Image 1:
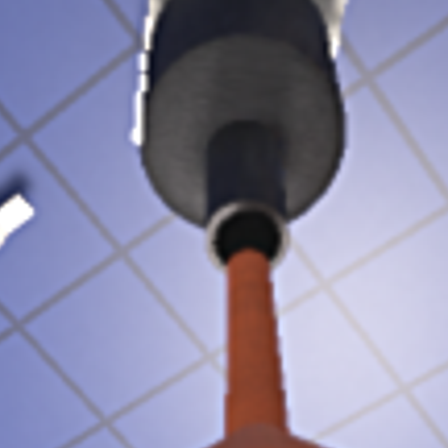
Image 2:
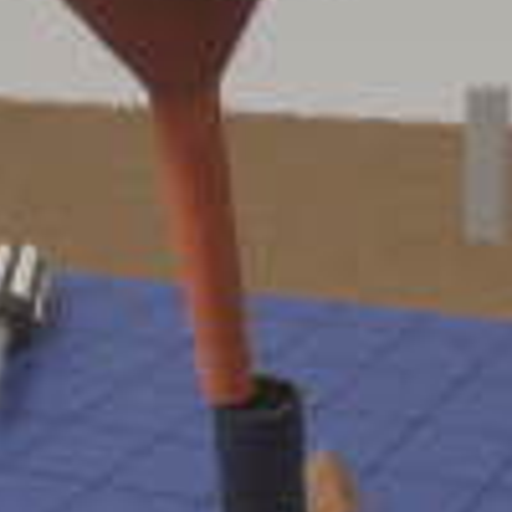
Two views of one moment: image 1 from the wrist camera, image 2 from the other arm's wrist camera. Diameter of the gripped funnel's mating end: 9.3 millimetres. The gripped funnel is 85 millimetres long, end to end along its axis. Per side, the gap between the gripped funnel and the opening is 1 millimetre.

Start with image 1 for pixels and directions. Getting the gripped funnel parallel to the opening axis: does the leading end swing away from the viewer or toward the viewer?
Away

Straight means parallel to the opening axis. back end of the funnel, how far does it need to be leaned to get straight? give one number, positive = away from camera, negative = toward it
-4°

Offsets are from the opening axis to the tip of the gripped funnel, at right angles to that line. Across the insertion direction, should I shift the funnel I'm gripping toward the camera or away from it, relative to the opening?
I should shift it toward the camera.
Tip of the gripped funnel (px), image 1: (248, 271)
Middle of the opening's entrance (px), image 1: (247, 241)
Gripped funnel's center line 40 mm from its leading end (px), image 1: (256, 424)
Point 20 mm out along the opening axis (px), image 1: (250, 302)
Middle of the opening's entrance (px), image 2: (256, 395)
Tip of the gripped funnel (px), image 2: (229, 391)
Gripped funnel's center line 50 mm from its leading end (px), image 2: (178, 52)
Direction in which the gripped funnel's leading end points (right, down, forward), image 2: [0.07, 0.77, 0.64]
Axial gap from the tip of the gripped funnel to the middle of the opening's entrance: 1.8 mm
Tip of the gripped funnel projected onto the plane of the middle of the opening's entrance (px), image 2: (230, 402)
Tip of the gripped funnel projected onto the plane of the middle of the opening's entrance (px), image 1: (248, 266)

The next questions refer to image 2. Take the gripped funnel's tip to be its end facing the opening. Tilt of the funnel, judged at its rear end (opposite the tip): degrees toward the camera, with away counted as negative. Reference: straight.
2°

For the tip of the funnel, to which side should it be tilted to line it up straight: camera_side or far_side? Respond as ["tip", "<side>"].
["tip", "camera_side"]

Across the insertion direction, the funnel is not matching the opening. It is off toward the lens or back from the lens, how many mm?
Toward the lens, 1.8 mm.

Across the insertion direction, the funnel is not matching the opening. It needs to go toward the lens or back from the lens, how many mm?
Back from the lens, 1.8 mm.
